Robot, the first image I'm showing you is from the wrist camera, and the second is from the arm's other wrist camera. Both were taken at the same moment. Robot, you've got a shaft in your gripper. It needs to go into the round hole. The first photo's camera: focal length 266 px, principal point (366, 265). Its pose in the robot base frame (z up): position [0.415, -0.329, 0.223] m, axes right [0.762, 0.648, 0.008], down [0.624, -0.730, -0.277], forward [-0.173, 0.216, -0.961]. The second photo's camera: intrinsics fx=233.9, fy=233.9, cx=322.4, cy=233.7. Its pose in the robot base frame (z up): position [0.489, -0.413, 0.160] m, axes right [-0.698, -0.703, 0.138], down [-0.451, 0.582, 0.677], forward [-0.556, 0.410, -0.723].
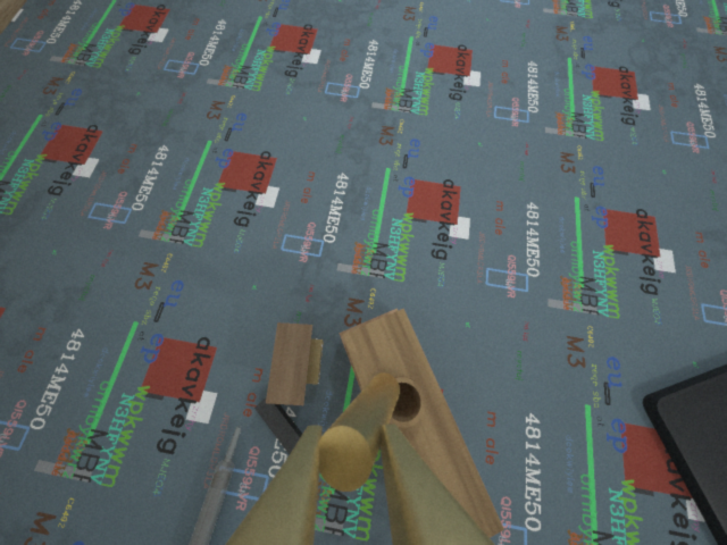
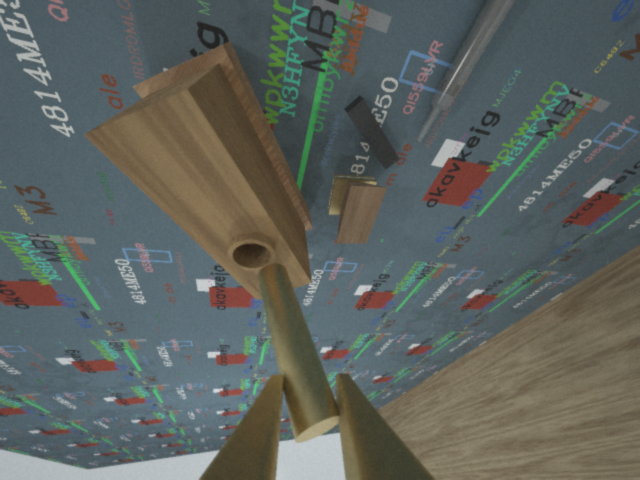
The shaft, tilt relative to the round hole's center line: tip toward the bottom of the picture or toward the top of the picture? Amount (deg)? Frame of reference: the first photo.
Up, 5.4°
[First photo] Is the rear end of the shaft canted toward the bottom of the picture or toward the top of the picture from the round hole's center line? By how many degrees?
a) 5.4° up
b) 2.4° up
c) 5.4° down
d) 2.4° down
c
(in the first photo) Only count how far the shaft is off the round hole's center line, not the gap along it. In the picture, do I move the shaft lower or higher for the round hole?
Move it lower in the picture.
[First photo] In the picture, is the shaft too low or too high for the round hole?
It's too high in the picture.
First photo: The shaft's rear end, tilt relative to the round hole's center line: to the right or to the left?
Left
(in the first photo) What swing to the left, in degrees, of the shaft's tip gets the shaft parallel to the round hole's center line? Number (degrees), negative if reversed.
13.4
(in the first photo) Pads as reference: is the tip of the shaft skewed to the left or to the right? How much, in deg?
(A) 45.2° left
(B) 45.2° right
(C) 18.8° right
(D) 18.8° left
C
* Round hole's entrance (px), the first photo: (402, 401)
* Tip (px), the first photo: (384, 388)
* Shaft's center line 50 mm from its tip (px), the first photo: (356, 435)
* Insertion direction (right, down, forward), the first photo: [-0.01, 0.28, 0.96]
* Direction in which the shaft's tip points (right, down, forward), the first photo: [0.22, 0.18, 0.96]
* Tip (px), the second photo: (272, 274)
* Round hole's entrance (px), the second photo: (252, 256)
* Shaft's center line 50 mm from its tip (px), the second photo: (305, 383)
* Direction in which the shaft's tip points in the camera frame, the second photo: [-0.37, -0.58, 0.73]
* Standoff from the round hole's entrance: 6.2 mm
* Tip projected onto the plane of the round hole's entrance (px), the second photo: (272, 264)
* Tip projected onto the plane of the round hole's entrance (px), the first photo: (383, 386)
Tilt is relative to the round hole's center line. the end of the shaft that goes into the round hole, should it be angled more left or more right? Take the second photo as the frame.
right
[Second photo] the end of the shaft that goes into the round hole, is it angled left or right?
left
